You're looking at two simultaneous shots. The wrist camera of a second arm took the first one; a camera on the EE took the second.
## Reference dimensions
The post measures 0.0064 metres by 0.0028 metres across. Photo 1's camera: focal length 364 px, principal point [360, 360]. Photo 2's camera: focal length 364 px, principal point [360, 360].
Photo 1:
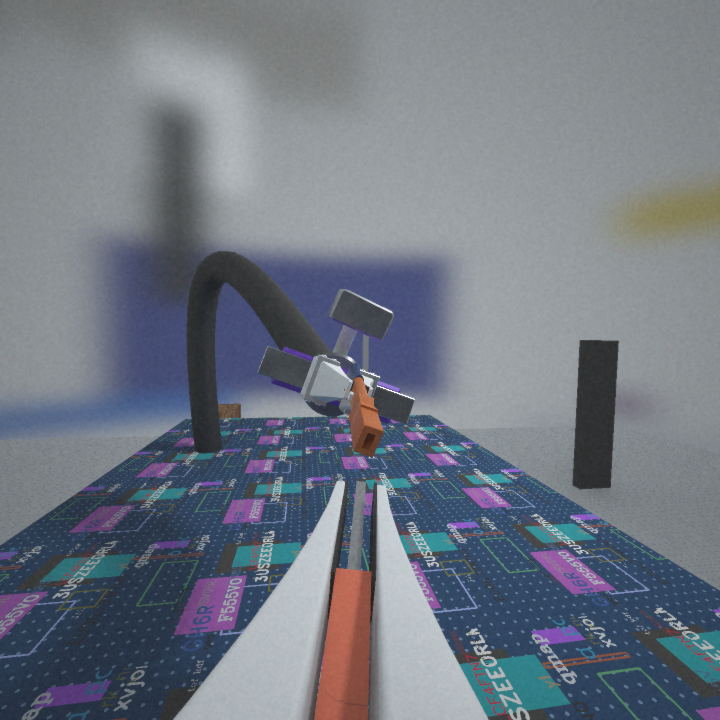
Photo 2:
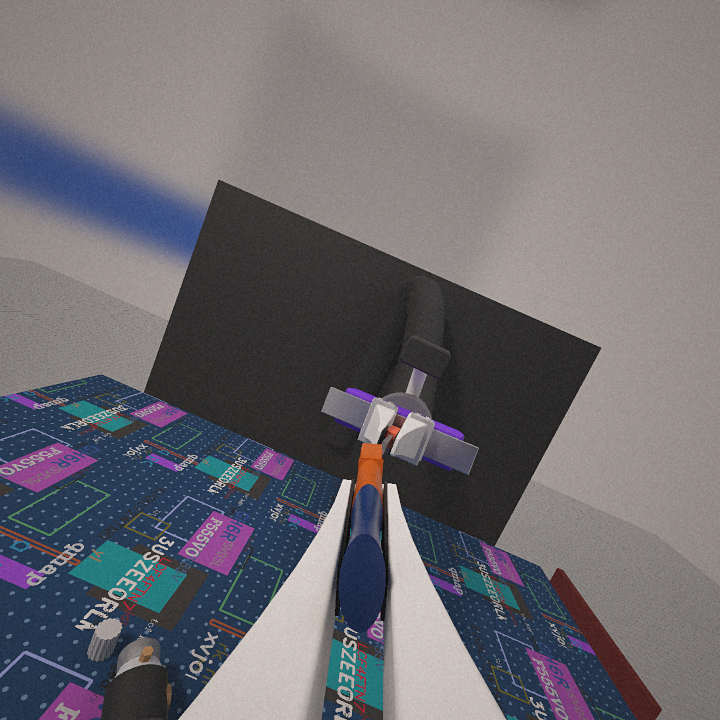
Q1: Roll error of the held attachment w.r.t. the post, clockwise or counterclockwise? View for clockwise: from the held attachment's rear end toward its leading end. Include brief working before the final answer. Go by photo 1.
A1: Across its leading end, its midline runs from [358, 438] to [378, 444]
Matched to the post, that would run from [357, 441] to [379, 441]
So it's rolled about 17° counterclockwise
So: Counterclockwise
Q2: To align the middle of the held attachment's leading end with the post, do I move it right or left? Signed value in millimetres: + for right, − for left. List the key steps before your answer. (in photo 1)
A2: Leading end at [368, 441], post at [360, 490]
Gap along the axis ≈ 35.4 mm
Pushed straight on, it lands at [365, 491]
Its miss has a component of 5.0 px right
Scale that way ≈ 3.29 px/mm
Offset = 5.0 / 3.29 = 1.5 mm
So: -1.5
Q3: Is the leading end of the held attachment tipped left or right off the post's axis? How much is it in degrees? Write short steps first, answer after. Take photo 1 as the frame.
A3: Leading end at [368, 441]
50 mm back along its center line: [358, 399]
If it were straight, that would be at [371, 401]
The difference has a component of 12.3 px left
At about 1.88 px/mm, that's 12.3 / 1.88 = 6.5 mm
Its rear end leans asin(6.5 / 50) = 7° that way, so its leading end points right
So: Right, 7 degrees
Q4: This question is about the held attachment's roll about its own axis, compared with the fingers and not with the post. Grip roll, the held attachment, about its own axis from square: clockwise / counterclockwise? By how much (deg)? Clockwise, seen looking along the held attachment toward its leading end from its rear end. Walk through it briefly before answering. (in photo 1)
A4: Across its leading end, its midline runs from [358, 438] to [378, 444]
Square in the fingers, that would run from [358, 438] to [378, 444]
So it's rolled about 0°
So: 0 degrees
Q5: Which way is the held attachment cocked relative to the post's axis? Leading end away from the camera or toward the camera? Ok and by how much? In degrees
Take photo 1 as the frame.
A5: Away, 1 degree
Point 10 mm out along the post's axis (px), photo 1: [361, 473]
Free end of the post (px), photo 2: [383, 447]
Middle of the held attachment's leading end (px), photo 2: [371, 457]
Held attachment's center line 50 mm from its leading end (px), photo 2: [368, 491]
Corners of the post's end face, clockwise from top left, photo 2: [382, 441], [387, 443], [383, 454], [378, 452]
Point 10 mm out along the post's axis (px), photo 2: [381, 450]
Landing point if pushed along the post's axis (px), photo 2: [380, 446]
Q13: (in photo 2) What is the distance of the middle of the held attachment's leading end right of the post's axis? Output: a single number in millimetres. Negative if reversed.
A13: -1.4
